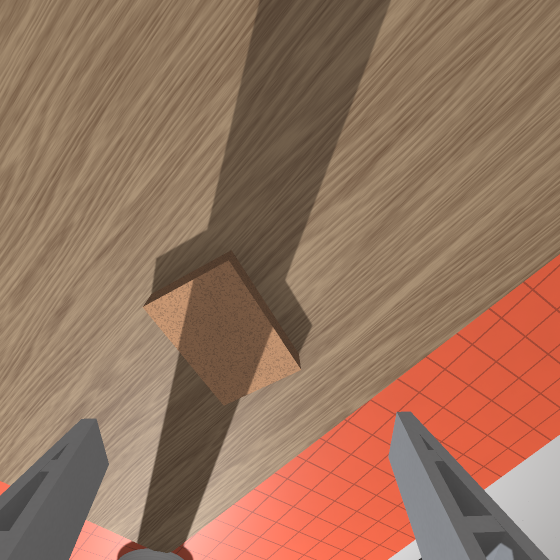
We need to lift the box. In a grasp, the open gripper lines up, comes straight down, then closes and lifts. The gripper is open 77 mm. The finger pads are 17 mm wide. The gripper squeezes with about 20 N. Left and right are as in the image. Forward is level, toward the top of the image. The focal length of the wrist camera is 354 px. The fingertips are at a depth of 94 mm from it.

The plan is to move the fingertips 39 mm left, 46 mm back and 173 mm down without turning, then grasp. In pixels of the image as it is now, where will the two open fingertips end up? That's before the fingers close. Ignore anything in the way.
[158, 299] and [260, 298]

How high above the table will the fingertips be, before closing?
14 mm

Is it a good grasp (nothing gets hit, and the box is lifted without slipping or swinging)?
No
